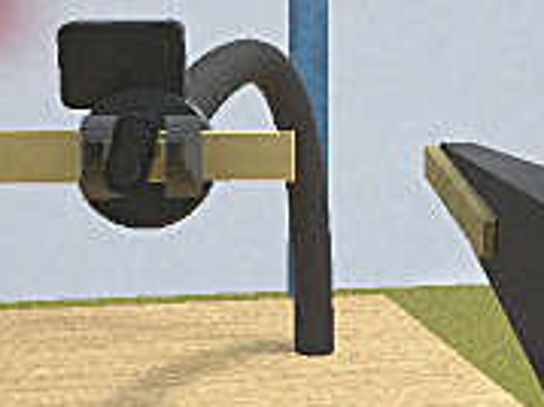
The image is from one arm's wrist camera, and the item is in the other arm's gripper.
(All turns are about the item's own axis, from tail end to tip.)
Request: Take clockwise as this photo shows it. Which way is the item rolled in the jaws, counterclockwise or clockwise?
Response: Clockwise
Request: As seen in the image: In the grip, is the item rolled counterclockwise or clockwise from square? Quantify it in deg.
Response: Clockwise, 12°
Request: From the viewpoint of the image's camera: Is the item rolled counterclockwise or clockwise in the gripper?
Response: Clockwise
